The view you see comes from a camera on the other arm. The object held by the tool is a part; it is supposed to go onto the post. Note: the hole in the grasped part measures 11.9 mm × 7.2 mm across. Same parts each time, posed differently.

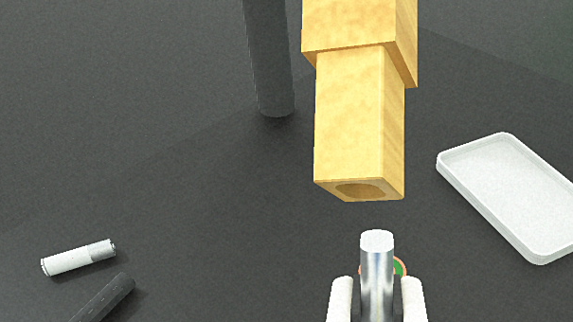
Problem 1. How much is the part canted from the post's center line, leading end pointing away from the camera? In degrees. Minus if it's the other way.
-31.0

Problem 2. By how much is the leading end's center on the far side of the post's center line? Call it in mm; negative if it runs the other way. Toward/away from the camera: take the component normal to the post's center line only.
-10

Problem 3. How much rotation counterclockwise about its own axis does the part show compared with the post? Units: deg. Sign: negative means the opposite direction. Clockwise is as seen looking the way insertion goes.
-15.2

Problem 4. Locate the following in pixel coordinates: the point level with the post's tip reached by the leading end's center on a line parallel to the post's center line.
(362, 262)

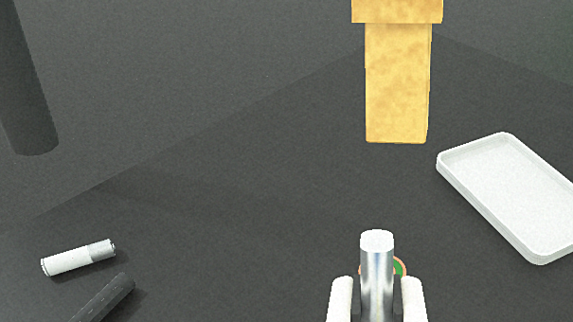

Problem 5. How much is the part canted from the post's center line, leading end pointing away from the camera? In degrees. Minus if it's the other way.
0.0

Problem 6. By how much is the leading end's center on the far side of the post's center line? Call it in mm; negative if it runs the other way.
13

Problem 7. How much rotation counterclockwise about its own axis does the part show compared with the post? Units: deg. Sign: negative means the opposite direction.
-6.9

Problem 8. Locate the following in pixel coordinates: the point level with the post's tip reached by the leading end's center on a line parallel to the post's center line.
(397, 216)

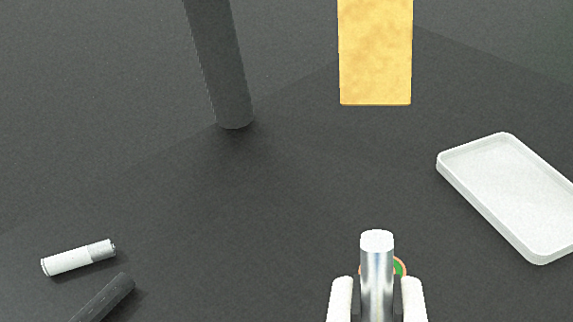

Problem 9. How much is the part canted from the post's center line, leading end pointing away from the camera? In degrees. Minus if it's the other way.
0.1

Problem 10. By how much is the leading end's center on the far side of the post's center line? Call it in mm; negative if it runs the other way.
0

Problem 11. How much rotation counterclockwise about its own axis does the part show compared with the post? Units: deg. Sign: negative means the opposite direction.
0.0

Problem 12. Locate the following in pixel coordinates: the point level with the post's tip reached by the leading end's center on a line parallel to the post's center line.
(375, 240)
